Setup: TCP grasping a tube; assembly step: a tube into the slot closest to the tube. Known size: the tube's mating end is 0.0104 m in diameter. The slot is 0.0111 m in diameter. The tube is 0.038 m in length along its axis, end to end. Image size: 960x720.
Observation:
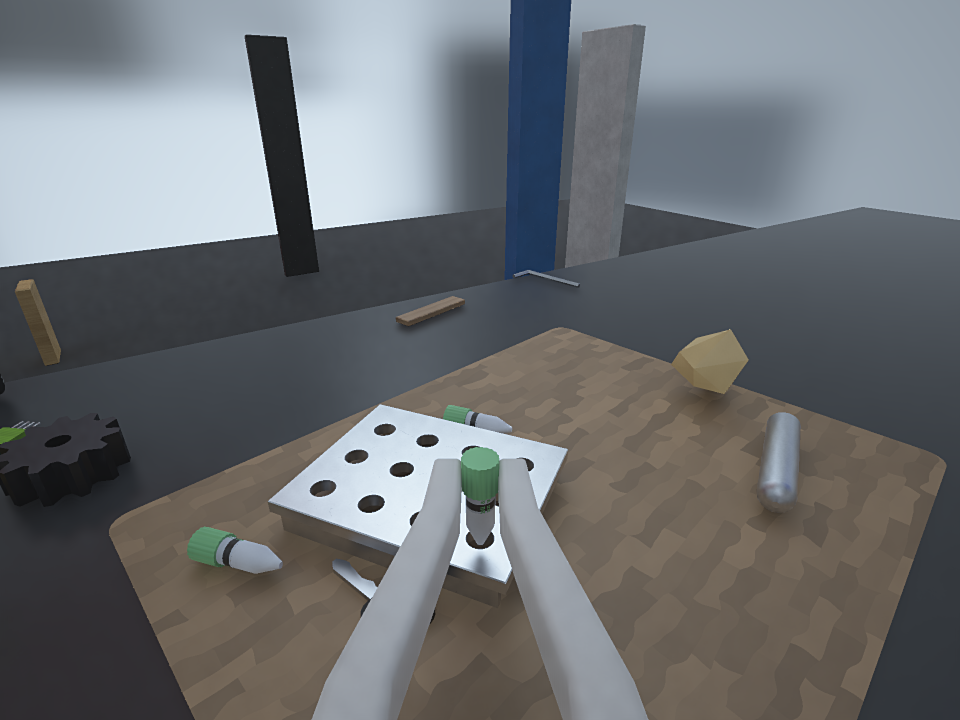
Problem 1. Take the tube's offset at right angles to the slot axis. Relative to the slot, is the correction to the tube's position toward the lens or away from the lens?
Away from the lens
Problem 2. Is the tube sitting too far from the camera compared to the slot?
No
